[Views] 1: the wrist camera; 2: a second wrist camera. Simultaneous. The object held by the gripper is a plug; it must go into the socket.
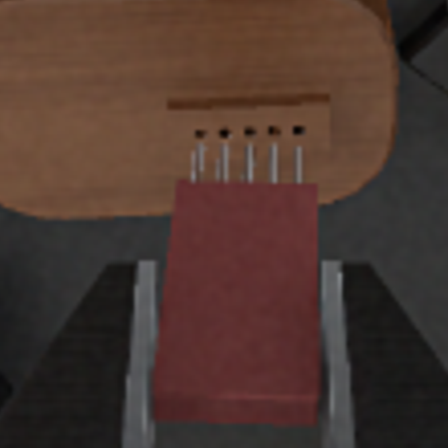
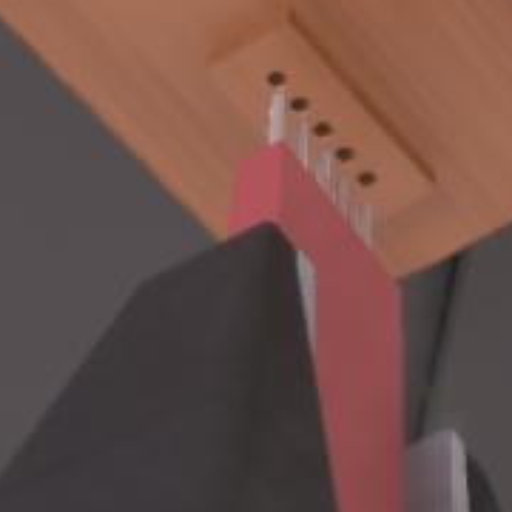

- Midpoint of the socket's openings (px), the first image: (249, 133)
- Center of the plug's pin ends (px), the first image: (249, 148)
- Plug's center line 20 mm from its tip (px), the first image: (242, 282)
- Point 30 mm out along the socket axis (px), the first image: (251, 342)
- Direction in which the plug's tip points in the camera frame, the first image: [0.04, -0.58, 0.81]
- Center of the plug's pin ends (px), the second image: (322, 155)
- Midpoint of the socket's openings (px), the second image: (322, 131)
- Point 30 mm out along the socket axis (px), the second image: (323, 463)
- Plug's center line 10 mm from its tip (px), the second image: (318, 251)
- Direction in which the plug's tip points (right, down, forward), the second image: [0.02, -0.55, 0.83]
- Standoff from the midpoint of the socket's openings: 2.6 mm
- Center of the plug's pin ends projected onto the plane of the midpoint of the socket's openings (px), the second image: (322, 131)
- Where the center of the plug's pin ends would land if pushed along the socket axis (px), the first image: (249, 133)
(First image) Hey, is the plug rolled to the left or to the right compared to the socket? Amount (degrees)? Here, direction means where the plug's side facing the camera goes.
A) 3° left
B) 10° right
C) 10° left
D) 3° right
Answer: D
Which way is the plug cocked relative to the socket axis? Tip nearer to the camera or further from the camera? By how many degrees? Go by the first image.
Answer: 0°
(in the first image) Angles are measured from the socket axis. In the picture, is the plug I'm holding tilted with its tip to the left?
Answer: No
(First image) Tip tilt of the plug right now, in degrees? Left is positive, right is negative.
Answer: -2°
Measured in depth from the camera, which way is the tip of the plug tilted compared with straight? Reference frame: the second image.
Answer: Away from the camera
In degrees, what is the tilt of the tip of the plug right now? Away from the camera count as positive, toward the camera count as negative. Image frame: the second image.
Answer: +2°
